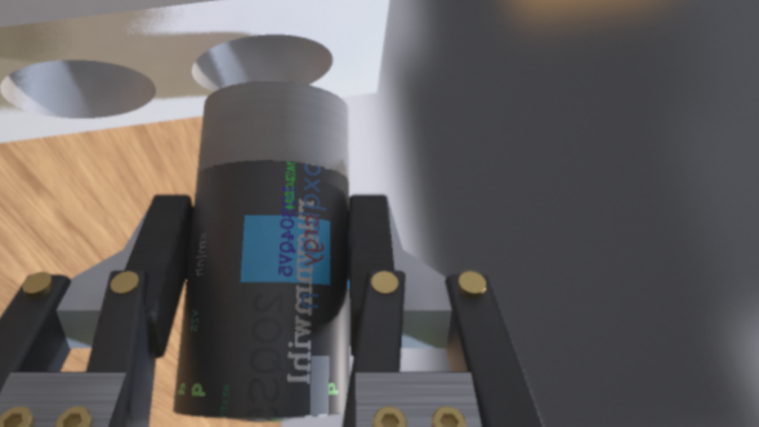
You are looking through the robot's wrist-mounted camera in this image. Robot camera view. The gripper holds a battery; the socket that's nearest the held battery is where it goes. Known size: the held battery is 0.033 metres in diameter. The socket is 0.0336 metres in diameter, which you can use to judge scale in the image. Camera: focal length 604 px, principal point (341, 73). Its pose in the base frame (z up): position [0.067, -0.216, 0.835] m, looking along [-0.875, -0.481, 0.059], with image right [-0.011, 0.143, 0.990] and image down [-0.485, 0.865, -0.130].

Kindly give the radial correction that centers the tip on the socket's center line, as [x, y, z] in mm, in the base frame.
[-1.5, -0.1, -2.2]
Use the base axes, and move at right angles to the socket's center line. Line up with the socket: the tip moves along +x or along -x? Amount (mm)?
1.5 mm -x
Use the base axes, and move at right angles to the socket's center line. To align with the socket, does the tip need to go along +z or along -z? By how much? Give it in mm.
2.2 mm -z
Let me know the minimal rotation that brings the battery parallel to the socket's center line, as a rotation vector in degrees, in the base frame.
[8, 1, 0]
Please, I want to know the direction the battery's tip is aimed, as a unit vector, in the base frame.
[0.08, -0.99, 0.14]
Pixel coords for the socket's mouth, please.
(264, 68)
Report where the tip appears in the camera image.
(277, 108)
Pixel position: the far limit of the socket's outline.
(267, 95)
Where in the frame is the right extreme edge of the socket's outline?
(333, 61)
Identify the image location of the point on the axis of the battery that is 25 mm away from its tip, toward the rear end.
(271, 218)
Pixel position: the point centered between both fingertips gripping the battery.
(272, 216)
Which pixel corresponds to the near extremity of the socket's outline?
(260, 34)
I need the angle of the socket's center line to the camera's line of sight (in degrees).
64
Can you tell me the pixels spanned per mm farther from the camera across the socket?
1.8
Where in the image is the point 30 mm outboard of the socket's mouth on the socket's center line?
(276, 191)
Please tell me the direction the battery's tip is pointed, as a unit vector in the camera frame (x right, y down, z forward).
[0.00, -0.91, 0.42]
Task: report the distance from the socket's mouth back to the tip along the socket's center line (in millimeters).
11.3
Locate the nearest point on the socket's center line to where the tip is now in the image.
(268, 112)
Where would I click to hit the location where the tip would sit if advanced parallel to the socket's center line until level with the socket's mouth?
(272, 64)
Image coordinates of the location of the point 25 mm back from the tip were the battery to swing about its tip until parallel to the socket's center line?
(288, 216)
